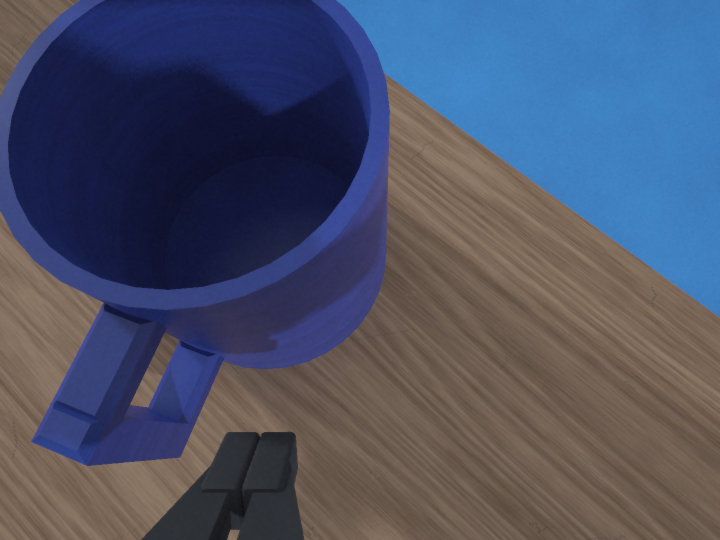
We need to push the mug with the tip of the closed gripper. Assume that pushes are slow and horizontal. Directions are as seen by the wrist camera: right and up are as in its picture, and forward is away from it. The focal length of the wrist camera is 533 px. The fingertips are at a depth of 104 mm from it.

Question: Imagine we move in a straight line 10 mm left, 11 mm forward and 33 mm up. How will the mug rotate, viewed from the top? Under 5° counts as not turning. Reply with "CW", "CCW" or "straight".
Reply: straight
